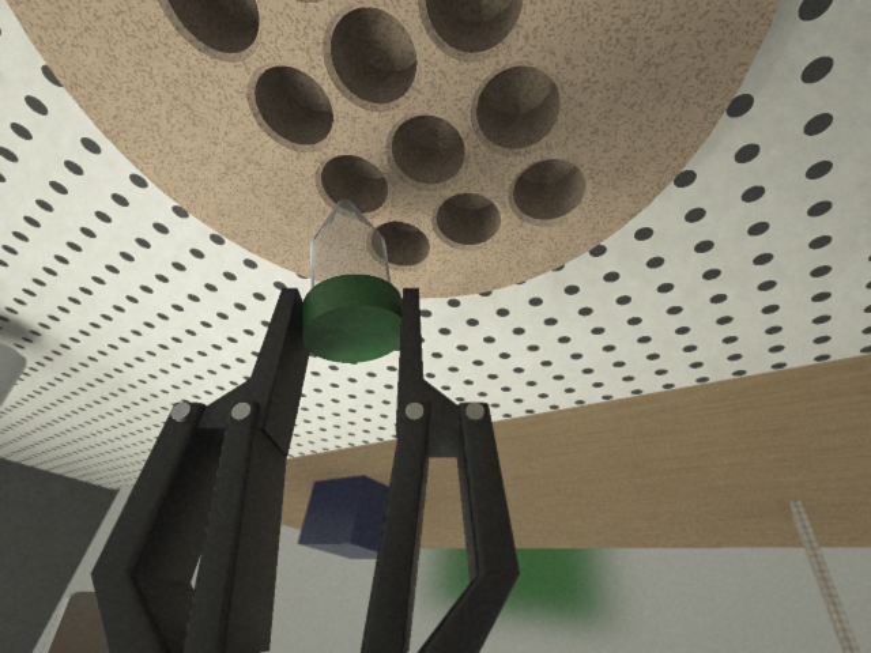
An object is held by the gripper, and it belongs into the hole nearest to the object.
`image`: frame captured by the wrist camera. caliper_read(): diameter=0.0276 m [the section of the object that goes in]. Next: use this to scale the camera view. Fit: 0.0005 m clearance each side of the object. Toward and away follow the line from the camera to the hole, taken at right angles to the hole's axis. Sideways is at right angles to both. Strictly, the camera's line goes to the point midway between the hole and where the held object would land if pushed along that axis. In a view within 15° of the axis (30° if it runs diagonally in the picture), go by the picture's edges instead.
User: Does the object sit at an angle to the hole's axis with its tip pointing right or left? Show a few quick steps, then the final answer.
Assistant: Tip at [345, 206]
50 mm back along its center line: [353, 302]
If it were straight, that would be at [310, 299]
The difference has a component of 41.2 px right
At about 3.04 px/mm, that's 41.2 / 3.04 = 13.6 mm
Its tail end leans asin(13.6 / 50) = 16° that way, so its tip points left
Answer: Left

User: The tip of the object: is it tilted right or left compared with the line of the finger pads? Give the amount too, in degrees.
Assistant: Left, 10°

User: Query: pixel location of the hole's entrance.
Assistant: [353, 188]

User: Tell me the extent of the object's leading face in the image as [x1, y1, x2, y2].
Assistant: [336, 199, 353, 212]

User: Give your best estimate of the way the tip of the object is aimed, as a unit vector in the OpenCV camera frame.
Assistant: [-0.18, -0.82, 0.55]

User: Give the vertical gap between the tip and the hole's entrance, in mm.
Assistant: 11.5 mm

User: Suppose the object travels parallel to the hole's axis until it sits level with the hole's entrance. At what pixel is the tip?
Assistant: [351, 189]
